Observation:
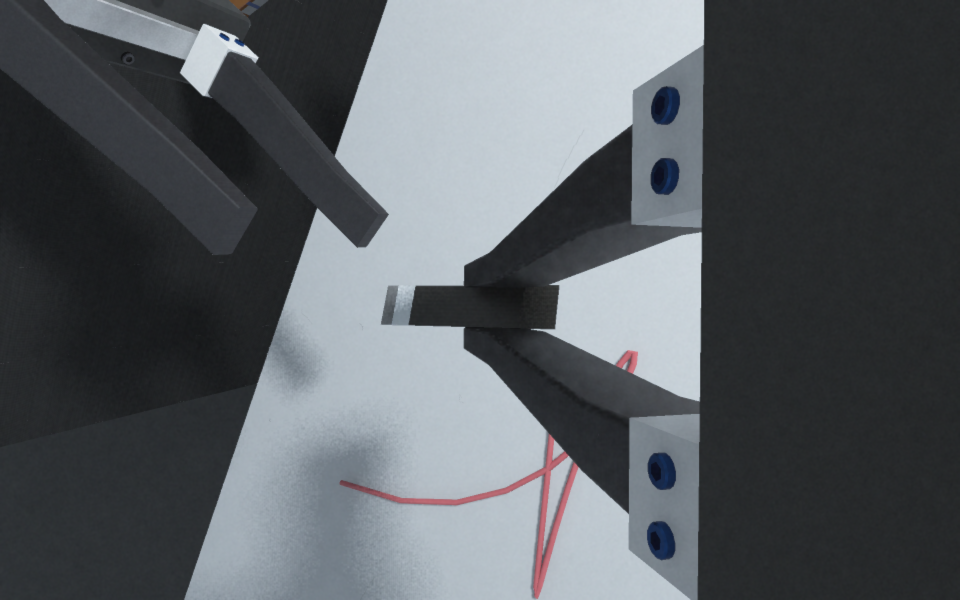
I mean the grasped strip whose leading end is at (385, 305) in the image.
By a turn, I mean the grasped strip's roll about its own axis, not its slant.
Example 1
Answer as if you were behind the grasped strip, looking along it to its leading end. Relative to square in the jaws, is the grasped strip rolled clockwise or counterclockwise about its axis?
clockwise
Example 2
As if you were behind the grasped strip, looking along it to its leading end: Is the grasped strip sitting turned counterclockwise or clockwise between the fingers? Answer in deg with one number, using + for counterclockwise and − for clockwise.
-19
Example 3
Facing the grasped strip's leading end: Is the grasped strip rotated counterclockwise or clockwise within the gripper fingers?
counterclockwise
